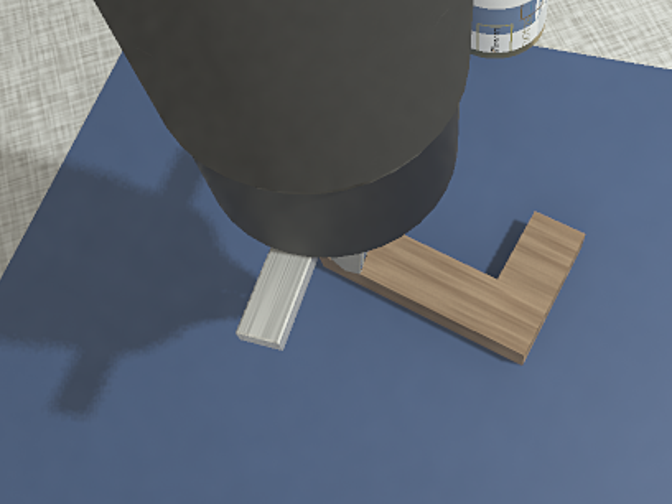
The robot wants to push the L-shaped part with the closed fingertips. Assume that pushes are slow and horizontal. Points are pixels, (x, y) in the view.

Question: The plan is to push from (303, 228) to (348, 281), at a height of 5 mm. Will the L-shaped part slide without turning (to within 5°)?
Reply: No.
